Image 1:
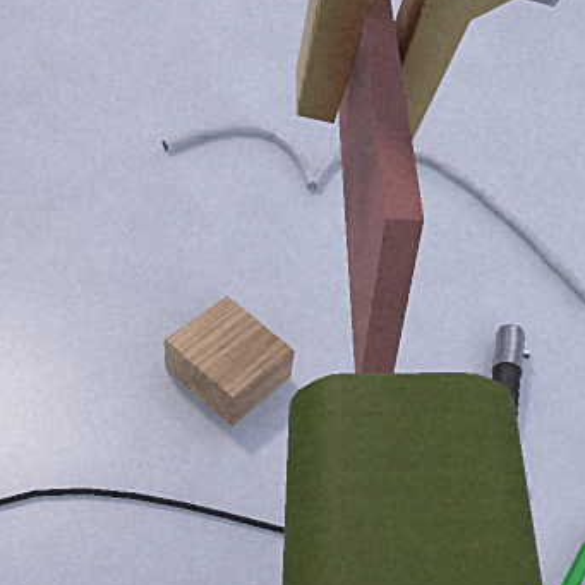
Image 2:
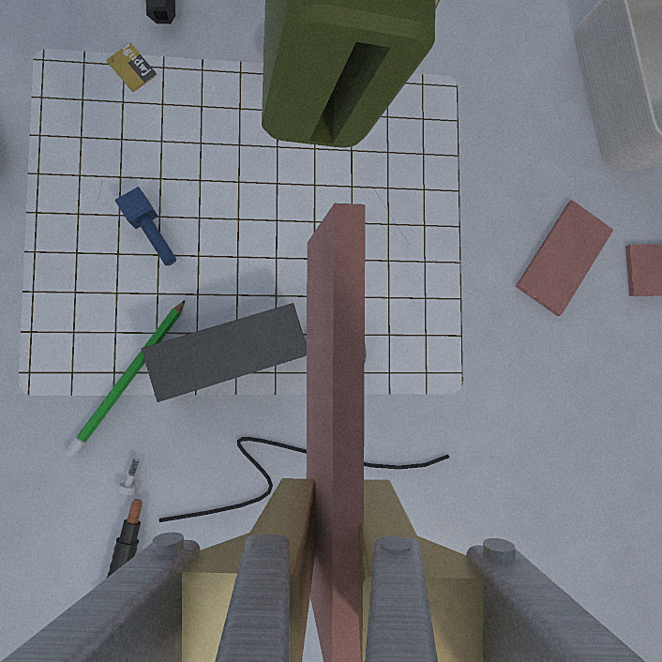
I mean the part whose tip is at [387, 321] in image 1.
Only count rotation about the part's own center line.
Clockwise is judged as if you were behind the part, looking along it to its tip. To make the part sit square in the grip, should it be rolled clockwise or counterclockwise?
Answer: Counterclockwise
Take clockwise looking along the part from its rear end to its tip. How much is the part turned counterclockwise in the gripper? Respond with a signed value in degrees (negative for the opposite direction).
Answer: -10
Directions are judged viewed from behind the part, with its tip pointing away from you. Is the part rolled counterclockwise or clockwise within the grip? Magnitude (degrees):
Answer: Clockwise, 10 degrees
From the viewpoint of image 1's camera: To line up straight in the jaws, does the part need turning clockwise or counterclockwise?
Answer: Clockwise
